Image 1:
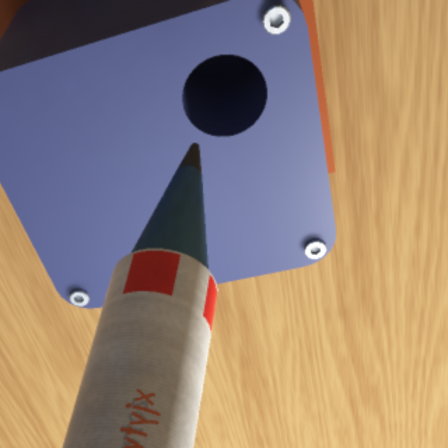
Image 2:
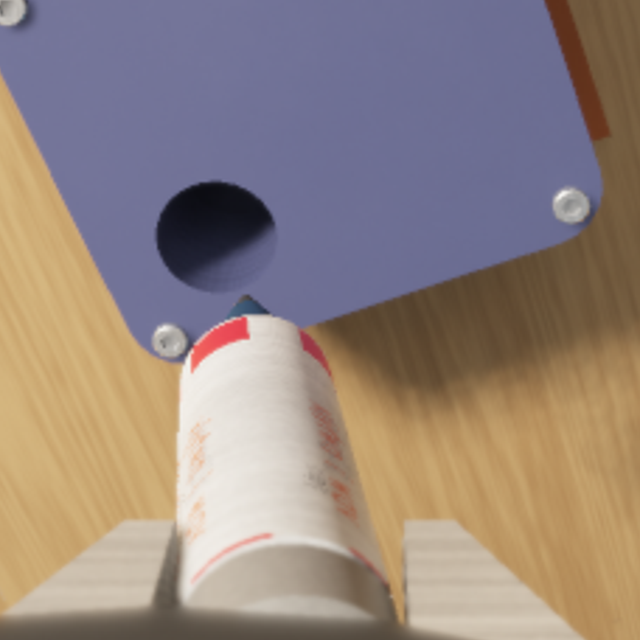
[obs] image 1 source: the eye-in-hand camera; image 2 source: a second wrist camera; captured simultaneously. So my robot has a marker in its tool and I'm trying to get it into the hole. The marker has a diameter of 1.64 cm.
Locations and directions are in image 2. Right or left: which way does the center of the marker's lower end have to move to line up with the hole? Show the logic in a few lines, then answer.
Leading end at [246, 300], hole at [216, 238]
Gap along the axis ≈ 21.5 mm
Pushed straight in, it lands at [257, 235]
Its miss has a component of 39.7 px right
Scale that way ≈ 6.93 px/mm
Offset = 39.7 / 6.93 = 5.7 mm
Answer: left
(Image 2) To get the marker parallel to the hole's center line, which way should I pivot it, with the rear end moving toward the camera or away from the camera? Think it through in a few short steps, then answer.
If it were straight, the marker would be seen about 26° from end-on
It's seen about 16° from end-on
Its rear end leans 26 - 16 = 10° toward the camera, so its leading end points away from the camera
Answer: away
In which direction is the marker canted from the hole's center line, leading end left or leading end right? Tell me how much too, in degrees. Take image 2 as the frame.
left, 4°
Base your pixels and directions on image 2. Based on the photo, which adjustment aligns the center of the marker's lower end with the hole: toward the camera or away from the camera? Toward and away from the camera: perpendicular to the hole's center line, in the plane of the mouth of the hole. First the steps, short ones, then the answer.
Image 2: leading end at [246, 300], hole at [216, 238]
Image 1: leading end at [195, 146], hole at [224, 97]
Let g be the gap along the axis, d the offset away from image 2's camera, and s the offset to the right in image 2
s ≈ 5.7 mm
In image 2 it looks 7.1 mm out along the axis: 0.41 g + 0.91 d - 0.03 s = 7.1
In image 1 it looks 8.0 mm out along the axis: 0.41 g - 0.83 d - 0.37 s = 8.0
Solving: g = 21.4 mm, d = -1.6 mm
Answer: away
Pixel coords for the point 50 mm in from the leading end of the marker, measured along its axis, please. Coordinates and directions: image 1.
[146, 368]
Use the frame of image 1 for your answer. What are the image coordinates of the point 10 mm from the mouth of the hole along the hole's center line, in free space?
[225, 119]
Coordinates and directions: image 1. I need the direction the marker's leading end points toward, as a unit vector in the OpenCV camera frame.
[0.18, -0.79, 0.58]
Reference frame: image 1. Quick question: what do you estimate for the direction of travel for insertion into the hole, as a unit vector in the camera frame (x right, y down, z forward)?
[0.06, -0.69, 0.72]
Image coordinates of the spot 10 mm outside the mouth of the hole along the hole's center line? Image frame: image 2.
[209, 266]
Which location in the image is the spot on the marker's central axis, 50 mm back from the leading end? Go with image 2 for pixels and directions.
[262, 440]
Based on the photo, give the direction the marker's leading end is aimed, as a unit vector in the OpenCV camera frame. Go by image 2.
[-0.11, -0.41, 0.91]
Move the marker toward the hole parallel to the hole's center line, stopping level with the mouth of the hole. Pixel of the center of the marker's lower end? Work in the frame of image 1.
[195, 96]
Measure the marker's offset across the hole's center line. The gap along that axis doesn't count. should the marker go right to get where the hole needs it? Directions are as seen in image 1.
yes
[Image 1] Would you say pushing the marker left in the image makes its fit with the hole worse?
Yes
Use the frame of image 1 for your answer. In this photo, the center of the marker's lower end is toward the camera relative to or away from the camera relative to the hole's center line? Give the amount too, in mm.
toward, 0.6 mm
